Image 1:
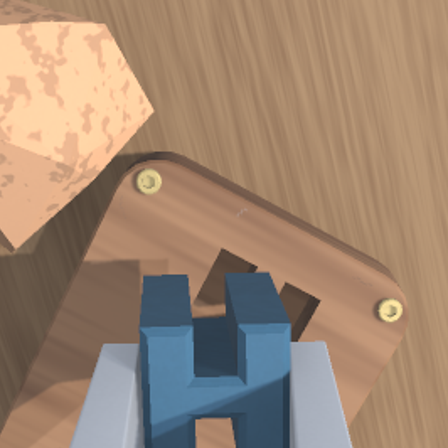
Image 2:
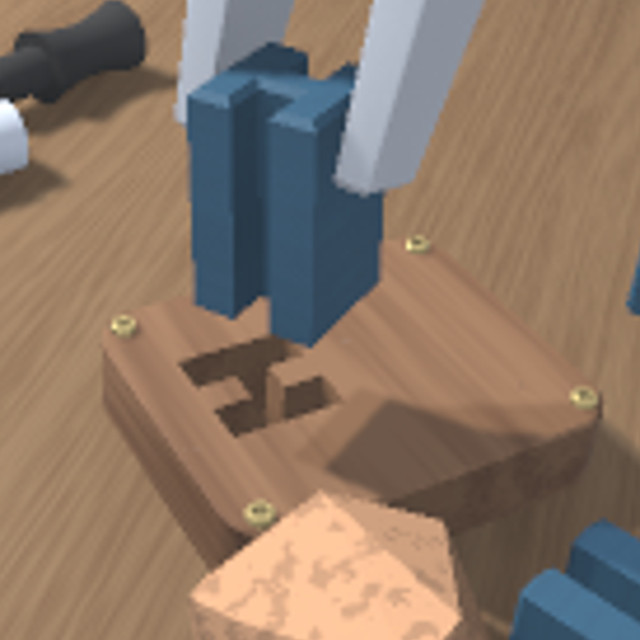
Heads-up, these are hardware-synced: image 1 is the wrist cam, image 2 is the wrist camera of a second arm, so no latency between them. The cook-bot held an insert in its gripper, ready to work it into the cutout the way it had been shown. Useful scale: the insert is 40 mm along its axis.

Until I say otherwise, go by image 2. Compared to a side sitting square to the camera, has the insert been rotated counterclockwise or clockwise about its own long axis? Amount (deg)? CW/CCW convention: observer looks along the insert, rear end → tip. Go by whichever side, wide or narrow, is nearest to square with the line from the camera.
clockwise, 31.6°
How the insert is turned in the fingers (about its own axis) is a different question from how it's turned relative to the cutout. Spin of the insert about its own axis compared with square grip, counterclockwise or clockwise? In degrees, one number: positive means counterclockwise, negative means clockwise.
0.0
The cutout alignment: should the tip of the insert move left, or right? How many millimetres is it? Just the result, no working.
left, 4 mm
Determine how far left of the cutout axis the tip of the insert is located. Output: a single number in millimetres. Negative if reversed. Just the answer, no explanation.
-4
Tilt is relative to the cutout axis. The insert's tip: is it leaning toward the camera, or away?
toward
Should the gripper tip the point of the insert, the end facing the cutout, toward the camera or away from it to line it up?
Away from it
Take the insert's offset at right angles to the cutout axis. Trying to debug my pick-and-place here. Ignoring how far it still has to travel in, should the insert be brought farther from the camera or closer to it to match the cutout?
Farther
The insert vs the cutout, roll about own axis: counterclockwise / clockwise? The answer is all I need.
counterclockwise
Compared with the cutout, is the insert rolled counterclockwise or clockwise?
counterclockwise
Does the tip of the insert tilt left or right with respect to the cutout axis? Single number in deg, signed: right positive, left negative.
3.4
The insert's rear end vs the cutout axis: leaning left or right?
left
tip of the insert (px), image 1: (207,333)
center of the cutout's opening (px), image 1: (245,323)
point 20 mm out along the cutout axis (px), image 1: (245,349)
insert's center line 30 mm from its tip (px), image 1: (214,381)
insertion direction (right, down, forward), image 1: [0.02, -0.38, 0.92]
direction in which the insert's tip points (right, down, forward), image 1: [-0.04, -0.38, 0.92]
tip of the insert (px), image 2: (288,298)
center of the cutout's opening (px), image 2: (260,381)
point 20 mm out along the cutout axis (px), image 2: (266,291)
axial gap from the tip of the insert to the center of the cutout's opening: 24 mm
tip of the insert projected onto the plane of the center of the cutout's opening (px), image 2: (279,409)
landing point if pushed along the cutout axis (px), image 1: (211,302)
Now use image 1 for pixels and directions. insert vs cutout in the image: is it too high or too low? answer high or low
high
